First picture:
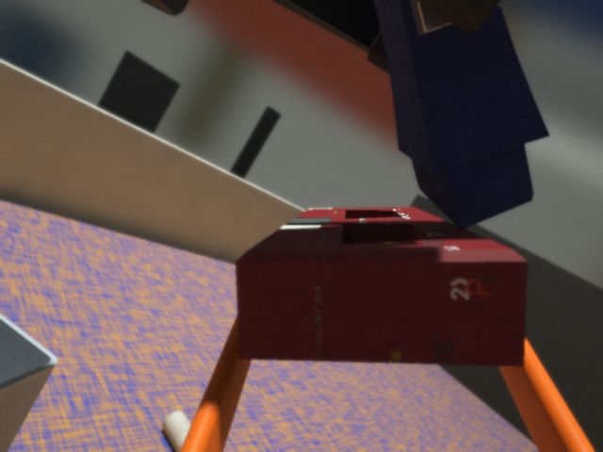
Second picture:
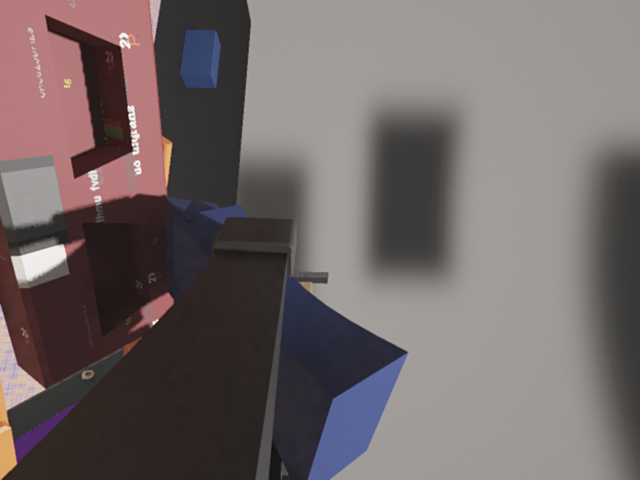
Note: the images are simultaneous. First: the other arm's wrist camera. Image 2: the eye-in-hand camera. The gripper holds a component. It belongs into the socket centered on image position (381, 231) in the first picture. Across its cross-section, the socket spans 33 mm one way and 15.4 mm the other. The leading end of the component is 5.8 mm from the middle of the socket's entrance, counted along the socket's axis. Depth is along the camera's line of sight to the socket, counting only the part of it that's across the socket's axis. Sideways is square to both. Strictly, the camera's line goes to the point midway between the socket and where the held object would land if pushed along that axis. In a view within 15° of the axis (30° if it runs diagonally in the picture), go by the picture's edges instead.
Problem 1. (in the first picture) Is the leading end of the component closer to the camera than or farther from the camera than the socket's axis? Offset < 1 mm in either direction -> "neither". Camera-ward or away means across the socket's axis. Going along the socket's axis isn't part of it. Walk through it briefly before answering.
The first picture: tip at [471, 198], socket at [381, 231]
The second picture: tip at [188, 239], socket at [121, 272]
Let g be the gap along the axis, d the offset away from the first picture's camera, and s the offset to the right in the first picture
s ≈ 16.9 mm
In the first picture it looks 6.6 mm out along the axis: 0.99 g + 0.12 d - 0.01 s = 6.6
In the second picture it looks -16.6 mm across the axis (down is positive): -0.82 d - 0.57 s = -16.6
Solving: g = 5.8 mm, d = 8.5 mm
Final answer: Farther

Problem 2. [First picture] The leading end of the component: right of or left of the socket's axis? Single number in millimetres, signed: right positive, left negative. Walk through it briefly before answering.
Tip at [471, 198], socket at [381, 231]
Gap along the axis ≈ 5.8 mm
Pushed straight in, it lands at [470, 227]
Its miss has a component of 89.2 px right
Scale that way ≈ 5.29 px/mm
Offset = 89.2 / 5.29 = 16.9 mm
Final answer: 16.9

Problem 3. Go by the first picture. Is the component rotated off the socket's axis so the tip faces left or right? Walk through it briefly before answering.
Tip at [471, 198]
30 mm back along its center line: [436, 44]
If it were straight, that would be at [474, 42]
The difference has a component of 40.6 px left
At about 5.73 px/mm, that's 40.6 / 5.73 = 7.1 mm
Its tail end leans asin(7.1 / 30) = 14° that way, so its tip points right
Final answer: Right

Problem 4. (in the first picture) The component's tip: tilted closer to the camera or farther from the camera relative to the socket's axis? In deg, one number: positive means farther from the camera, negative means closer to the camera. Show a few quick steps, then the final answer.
If it were straight, the component would be seen about 87° from end-on
It's seen about 72° from end-on
Its tail end leans 87 - 72 = 15° closer to the camera, so its tip points farther from the camera
Final answer: 15
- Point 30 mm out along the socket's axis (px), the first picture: [381, 71]
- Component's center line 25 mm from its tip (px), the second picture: [231, 289]
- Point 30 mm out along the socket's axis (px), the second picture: [198, 310]
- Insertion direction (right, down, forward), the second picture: [-0.84, -0.25, 0.48]
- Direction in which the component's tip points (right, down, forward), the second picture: [-0.63, -0.50, 0.60]
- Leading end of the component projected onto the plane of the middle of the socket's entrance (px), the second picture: [175, 234]
